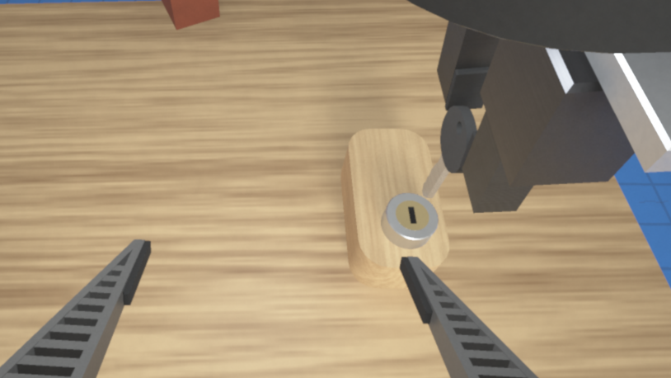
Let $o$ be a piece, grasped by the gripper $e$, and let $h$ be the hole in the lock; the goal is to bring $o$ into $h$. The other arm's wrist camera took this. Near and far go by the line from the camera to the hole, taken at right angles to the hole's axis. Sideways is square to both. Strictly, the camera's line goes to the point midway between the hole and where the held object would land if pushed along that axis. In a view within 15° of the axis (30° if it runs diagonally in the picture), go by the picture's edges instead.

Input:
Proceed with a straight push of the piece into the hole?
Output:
Yes. It's lined up and straight, so slide it straight in.
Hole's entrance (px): [412, 215]
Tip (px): [425, 193]
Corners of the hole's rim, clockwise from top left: [407, 206], [413, 206], [416, 223], [410, 223]
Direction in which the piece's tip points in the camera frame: [0.02, 0.55, 0.83]
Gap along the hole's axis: 18.4 mm
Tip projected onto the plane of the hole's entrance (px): [412, 215]
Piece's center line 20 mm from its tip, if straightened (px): [442, 164]
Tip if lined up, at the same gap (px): [425, 193]
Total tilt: 0°
